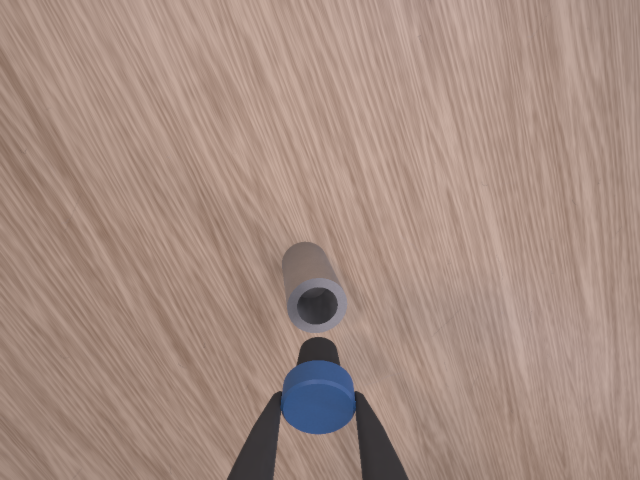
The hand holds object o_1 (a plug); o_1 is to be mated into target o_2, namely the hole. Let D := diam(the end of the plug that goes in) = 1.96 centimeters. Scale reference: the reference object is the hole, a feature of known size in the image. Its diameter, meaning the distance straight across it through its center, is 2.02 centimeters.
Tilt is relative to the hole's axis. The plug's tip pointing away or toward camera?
toward
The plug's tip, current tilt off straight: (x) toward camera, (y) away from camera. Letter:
x
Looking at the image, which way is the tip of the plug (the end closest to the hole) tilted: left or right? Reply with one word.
right
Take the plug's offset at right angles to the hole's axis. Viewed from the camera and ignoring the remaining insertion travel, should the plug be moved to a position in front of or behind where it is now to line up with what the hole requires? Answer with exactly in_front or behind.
in_front
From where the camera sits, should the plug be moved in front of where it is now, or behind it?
in front
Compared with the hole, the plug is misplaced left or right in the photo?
Left
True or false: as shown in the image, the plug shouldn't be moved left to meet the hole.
True
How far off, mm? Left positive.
5.1 mm
